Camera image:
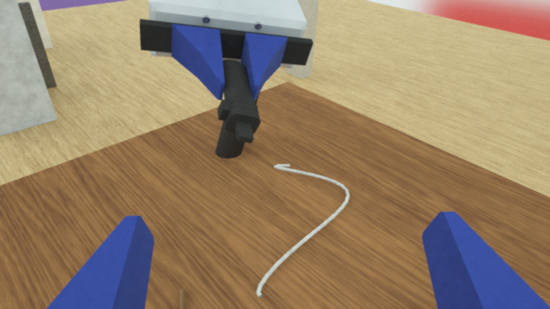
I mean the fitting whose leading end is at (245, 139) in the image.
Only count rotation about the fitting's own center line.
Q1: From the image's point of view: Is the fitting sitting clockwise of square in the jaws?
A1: Yes
